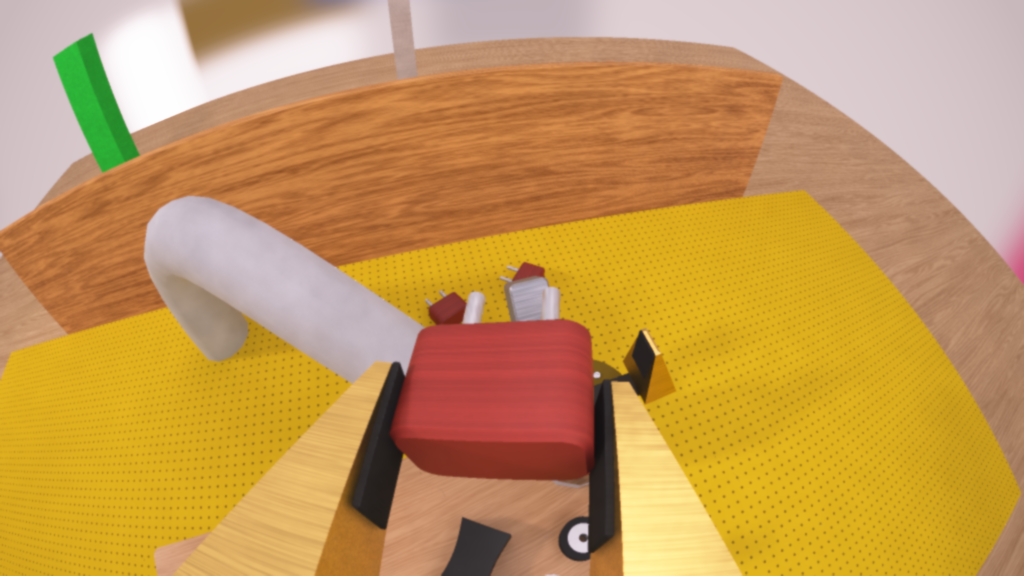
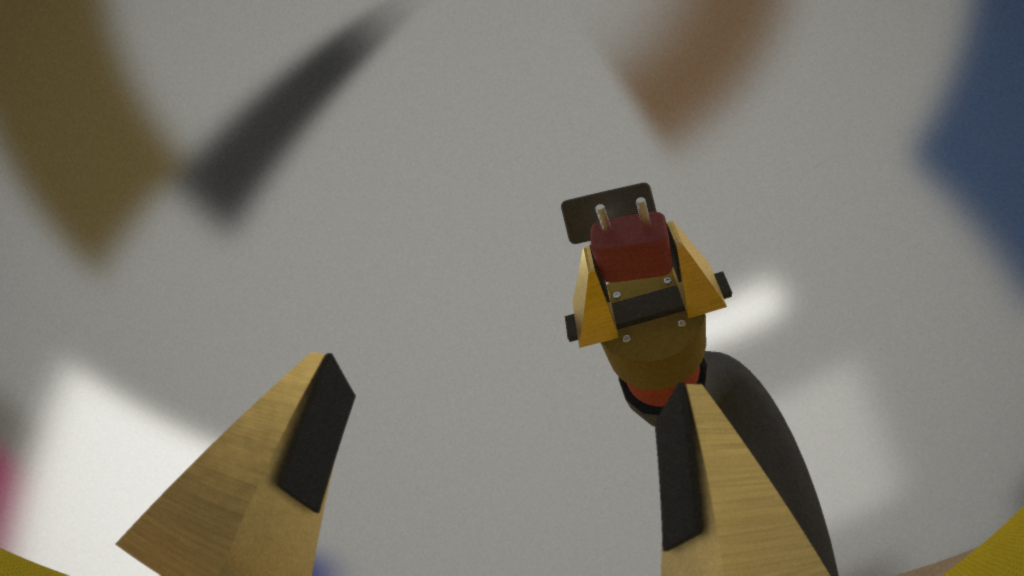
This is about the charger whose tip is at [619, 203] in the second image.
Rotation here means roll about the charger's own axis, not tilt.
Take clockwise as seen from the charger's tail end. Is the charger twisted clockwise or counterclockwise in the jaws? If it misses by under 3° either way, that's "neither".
counterclockwise

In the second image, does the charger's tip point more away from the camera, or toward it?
toward

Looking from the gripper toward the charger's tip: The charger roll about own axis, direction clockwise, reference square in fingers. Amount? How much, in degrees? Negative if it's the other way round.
-11

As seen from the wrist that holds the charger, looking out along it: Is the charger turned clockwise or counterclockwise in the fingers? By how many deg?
11° counterclockwise

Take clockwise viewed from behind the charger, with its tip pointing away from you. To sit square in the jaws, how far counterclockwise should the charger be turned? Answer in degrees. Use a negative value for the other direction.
-11
